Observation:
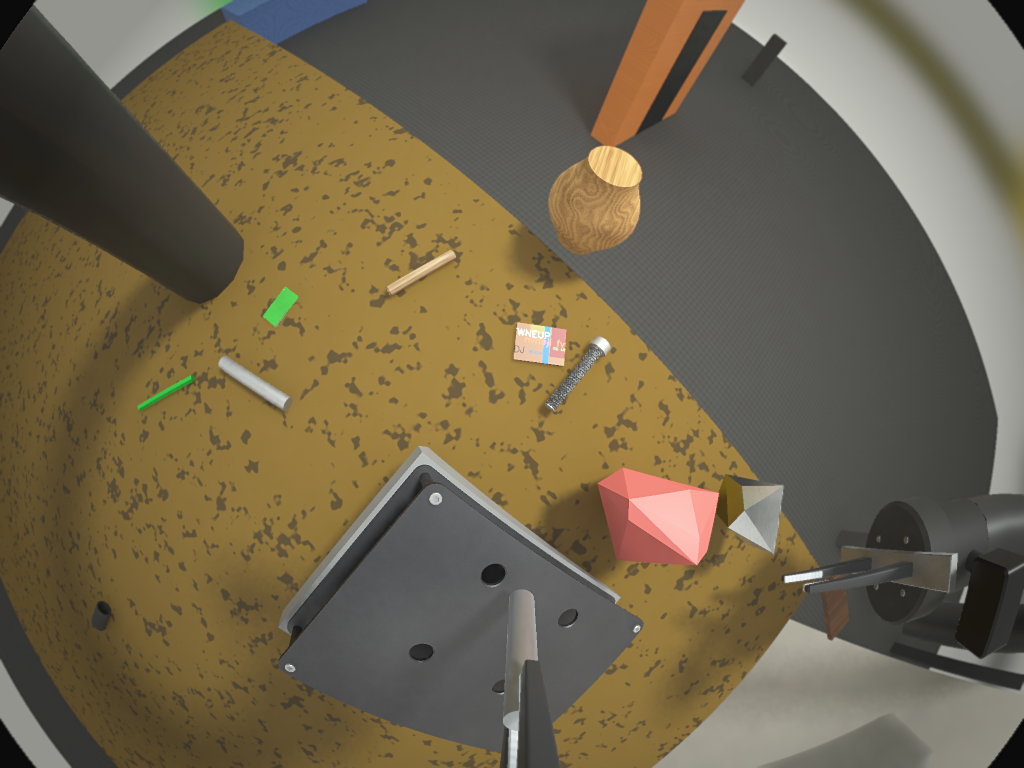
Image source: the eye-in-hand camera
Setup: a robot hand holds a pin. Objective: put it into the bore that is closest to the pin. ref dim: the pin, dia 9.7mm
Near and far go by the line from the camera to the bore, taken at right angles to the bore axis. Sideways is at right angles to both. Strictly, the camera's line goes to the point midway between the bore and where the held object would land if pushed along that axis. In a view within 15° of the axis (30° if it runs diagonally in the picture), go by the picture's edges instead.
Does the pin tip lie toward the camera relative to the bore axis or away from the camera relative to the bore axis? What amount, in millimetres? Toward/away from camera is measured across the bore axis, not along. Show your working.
Tip at (521,599), bore at (493,575)
Gap along the axis ≈ 10.9 mm
Pushed straight in, it lands at (511,586)
Its miss has a component of 18.6 px away from the camera
Scale that way ≈ 1.95 px/mm
Offset = 18.6 / 1.95 = 9.5 mm
=> 9.5 mm away

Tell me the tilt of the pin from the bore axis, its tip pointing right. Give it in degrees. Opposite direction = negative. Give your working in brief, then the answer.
Tip at (521,599)
30 mm back along its center line: (521,647)
If it were straight, that would be at (555,643)
The difference has a component of 29.2 px left
At about 3.06 px/mm, that's 29.2 / 3.06 = 9.5 mm
Its rear end leans asin(9.5 / 30) = 18° that way, so its tip points right
=> 18

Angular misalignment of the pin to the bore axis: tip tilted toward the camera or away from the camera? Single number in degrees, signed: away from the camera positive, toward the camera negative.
11
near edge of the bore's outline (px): (487,567)
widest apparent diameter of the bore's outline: 25 px
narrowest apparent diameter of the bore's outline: 20 px
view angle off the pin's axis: 33 deg
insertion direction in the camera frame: [-0.35, -0.02, 0.94]
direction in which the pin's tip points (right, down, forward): [0.02, -0.02, 1.00]
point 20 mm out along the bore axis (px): (511,601)
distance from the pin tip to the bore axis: 10.2 mm
